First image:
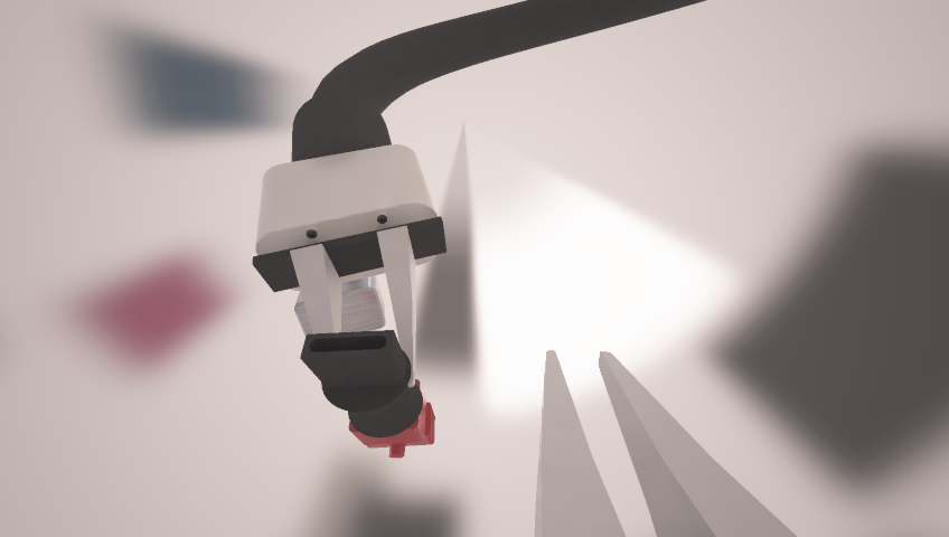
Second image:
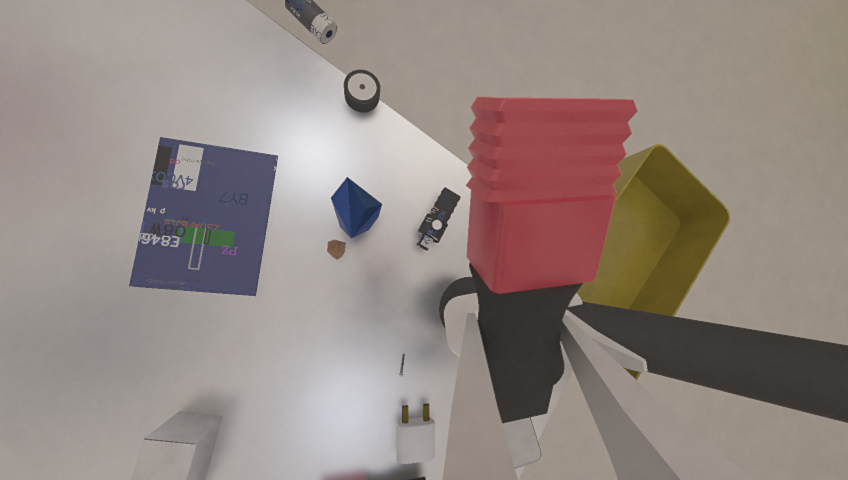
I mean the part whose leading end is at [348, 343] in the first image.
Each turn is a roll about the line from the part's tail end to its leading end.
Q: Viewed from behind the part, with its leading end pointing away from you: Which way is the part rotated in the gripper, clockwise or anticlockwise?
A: Anticlockwise
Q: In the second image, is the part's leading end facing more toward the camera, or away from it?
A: Away
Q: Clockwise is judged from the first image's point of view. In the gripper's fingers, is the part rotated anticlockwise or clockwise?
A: Clockwise
